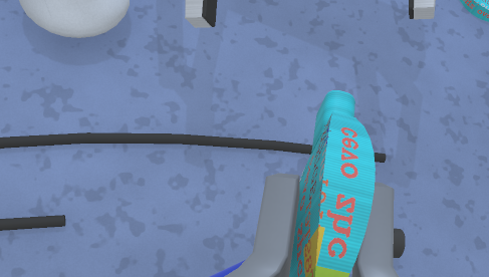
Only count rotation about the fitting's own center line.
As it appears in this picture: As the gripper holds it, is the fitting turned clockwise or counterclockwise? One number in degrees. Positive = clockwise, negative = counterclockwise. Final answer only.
15.3
